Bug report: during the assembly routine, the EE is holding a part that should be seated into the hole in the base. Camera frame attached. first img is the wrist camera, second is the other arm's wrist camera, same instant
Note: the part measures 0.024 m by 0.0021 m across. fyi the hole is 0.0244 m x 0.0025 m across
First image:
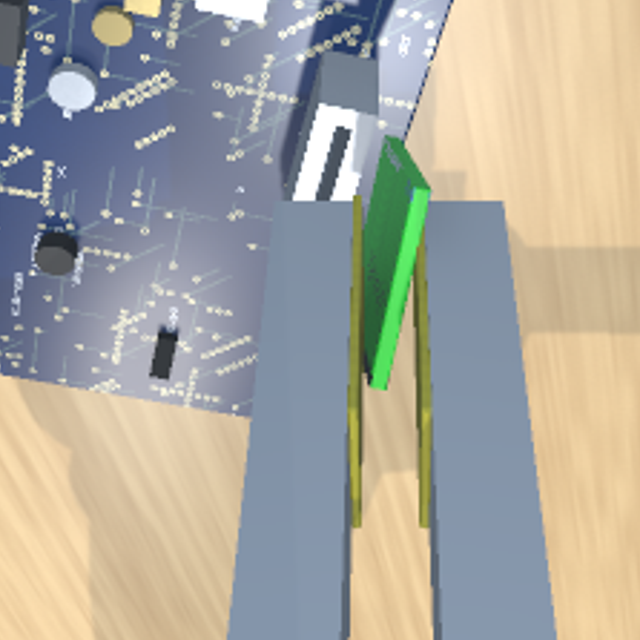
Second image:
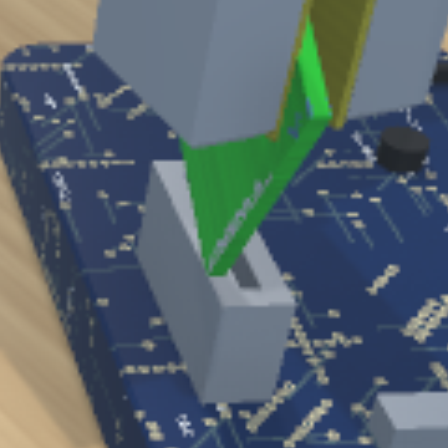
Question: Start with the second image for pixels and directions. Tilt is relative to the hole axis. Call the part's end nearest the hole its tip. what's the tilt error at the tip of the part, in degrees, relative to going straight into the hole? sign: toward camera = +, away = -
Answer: -26°
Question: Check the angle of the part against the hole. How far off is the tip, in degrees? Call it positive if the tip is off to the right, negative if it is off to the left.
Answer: -11°
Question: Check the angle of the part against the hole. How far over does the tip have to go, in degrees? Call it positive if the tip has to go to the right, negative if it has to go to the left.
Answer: +11°
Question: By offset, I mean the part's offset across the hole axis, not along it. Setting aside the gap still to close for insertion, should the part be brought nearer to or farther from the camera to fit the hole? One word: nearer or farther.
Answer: farther
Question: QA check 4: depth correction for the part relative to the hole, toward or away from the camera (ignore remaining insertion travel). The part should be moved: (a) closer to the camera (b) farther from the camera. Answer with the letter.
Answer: b
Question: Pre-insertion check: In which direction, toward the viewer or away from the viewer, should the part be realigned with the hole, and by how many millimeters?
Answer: Away from the viewer, 7 mm
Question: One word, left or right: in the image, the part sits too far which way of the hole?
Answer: left
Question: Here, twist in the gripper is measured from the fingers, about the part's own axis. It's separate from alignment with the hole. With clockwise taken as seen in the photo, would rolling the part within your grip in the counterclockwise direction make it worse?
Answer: No
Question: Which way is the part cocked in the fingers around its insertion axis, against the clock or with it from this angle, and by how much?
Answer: With the clock, 13°
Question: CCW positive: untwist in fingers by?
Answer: +13°
